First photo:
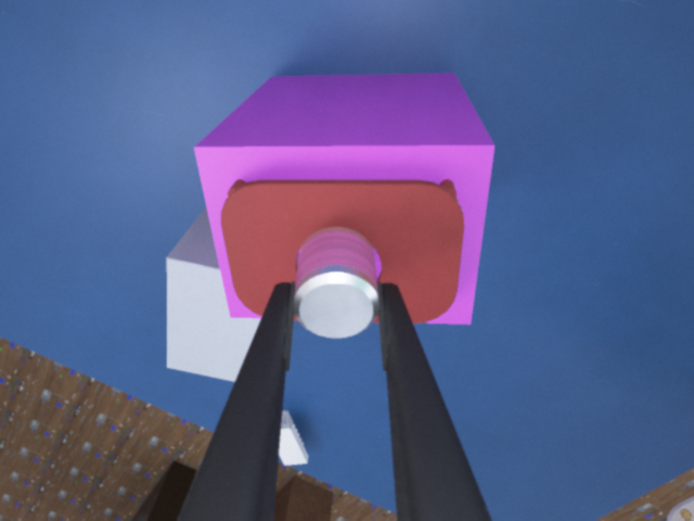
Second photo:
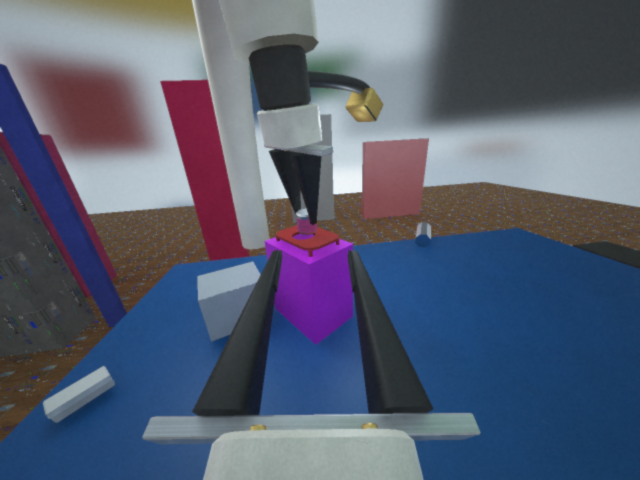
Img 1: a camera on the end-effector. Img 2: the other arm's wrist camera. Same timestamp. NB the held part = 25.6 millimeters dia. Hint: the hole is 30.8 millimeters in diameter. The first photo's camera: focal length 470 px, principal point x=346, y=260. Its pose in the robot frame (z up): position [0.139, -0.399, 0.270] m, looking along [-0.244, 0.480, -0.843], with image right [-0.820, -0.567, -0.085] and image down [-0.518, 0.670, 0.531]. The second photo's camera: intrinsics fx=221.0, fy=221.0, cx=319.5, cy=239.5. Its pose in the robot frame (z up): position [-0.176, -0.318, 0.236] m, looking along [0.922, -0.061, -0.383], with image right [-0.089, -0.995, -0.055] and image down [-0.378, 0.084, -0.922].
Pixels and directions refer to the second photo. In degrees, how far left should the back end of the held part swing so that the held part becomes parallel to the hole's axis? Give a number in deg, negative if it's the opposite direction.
1
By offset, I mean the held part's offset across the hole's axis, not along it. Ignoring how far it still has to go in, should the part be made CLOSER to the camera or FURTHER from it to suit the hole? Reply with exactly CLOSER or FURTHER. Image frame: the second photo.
CLOSER
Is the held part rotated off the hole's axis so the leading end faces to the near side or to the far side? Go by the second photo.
Far side
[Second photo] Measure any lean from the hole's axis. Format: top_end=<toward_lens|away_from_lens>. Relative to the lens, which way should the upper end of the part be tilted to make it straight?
top_end=away_from_lens
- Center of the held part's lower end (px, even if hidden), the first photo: x=336, y=255
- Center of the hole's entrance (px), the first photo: x=338, y=268
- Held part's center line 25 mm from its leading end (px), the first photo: x=336, y=303
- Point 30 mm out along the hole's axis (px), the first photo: x=328, y=322
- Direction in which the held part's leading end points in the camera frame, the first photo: [-0.02, -0.58, 0.81]
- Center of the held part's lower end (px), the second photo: x=307, y=231
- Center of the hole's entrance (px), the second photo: x=303, y=235
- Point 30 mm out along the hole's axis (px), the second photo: x=301, y=213
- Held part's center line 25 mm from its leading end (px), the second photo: x=306, y=214
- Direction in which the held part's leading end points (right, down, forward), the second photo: [0.03, 0.87, 0.49]
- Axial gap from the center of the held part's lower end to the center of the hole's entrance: 2.8 mm
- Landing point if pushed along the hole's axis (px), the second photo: x=307, y=233
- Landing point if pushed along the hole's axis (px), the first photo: x=337, y=251
